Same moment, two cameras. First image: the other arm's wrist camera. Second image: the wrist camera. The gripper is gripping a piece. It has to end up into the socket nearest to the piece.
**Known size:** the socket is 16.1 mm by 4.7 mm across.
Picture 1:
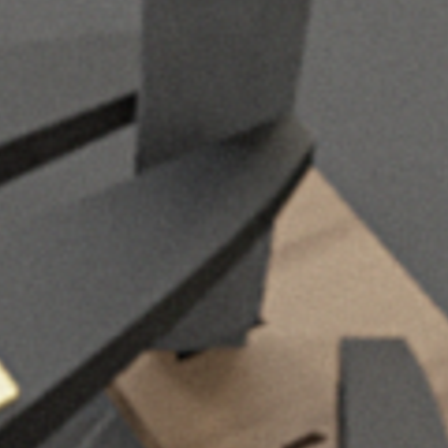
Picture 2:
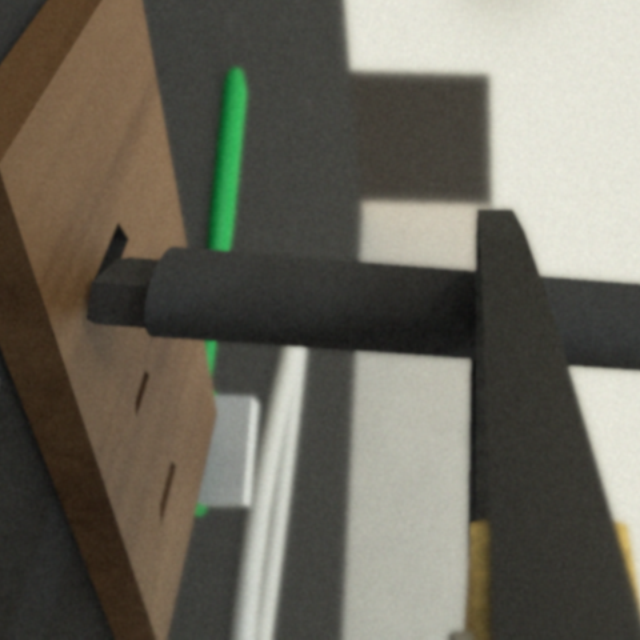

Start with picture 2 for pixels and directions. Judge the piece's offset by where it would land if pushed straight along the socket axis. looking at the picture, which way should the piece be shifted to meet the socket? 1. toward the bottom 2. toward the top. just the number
2
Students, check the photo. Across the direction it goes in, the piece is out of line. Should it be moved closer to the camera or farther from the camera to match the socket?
Farther
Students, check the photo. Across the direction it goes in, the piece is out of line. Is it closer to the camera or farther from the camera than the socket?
Closer
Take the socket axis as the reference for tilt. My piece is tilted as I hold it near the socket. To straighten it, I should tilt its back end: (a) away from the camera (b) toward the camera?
b
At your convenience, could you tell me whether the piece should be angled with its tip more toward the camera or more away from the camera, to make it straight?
Away
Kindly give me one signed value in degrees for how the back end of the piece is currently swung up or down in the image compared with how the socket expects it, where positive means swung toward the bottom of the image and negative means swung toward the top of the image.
+3°
